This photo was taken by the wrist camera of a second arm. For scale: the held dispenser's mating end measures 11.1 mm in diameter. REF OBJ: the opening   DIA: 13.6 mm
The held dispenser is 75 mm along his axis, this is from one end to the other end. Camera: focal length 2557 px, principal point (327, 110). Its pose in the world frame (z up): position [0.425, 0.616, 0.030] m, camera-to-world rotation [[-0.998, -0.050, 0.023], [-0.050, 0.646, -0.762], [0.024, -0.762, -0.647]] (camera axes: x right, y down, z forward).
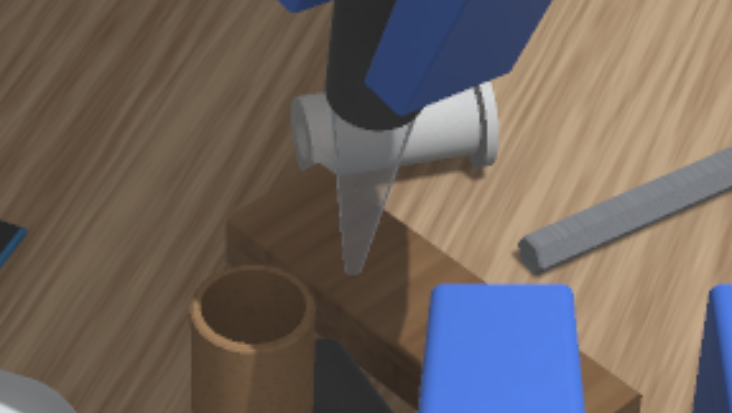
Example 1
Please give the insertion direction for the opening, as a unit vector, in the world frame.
[0.00, 0.00, -1.00]

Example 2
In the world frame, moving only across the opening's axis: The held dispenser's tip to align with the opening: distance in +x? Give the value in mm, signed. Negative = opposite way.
12.5

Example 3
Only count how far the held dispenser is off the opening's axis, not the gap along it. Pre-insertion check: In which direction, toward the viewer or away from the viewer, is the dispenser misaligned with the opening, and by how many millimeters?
Away from the viewer, 6.0 mm

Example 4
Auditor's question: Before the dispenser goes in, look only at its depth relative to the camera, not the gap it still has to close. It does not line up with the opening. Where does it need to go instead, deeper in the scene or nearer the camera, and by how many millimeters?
Nearer the camera, 6.0 mm

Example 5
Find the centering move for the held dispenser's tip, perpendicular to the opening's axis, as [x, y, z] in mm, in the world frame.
[12.5, 6.5, 0.0]

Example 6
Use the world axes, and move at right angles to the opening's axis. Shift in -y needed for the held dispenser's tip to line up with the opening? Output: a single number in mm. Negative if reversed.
-6.5

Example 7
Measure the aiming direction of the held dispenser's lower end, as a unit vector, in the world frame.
[0.05, -0.19, -0.98]

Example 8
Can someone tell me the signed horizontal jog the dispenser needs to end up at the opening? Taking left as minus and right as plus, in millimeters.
-12.8 mm

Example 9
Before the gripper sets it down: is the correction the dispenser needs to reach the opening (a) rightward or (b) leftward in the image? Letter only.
b

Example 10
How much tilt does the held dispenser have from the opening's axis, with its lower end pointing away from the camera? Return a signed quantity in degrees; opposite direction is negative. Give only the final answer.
11

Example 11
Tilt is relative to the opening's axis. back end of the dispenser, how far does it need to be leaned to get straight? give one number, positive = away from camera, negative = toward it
+11°

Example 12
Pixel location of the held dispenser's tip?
(352, 268)

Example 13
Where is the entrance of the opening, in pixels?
(253, 306)

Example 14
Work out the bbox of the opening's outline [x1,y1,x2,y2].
[200, 269, 305, 343]

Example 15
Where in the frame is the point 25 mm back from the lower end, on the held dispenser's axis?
(368, 152)

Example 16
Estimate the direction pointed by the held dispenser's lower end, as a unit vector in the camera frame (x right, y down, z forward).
[-0.07, 0.62, 0.78]

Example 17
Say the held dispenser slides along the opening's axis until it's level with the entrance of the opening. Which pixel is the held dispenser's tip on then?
(352, 276)
